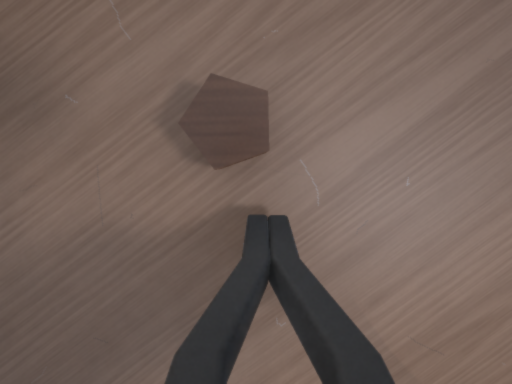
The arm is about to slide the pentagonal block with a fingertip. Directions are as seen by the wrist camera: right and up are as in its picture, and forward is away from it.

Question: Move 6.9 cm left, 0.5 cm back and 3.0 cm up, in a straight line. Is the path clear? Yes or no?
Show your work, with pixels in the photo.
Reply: Path of the gripper's tip: (266, 228) to (116, 164)
Height above the table: 1.2 cm to 1.2 cm
Nothing is in the way.
Answer: Yes

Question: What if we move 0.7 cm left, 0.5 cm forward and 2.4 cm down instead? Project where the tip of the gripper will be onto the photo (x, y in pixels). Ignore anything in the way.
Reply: (253, 276)
